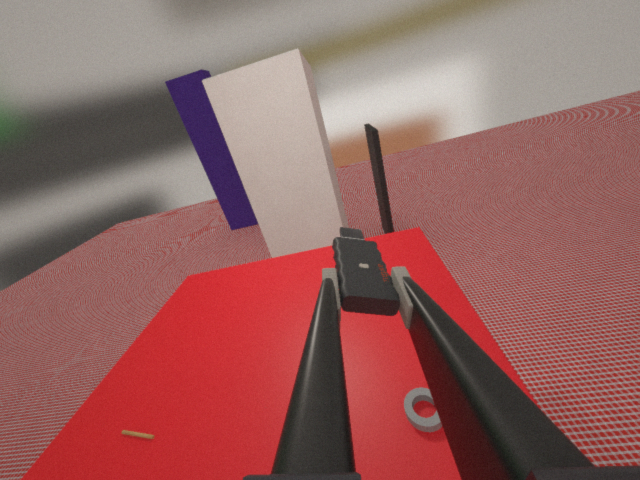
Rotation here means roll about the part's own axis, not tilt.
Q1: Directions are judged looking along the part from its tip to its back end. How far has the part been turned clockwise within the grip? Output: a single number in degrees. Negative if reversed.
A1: -9.1
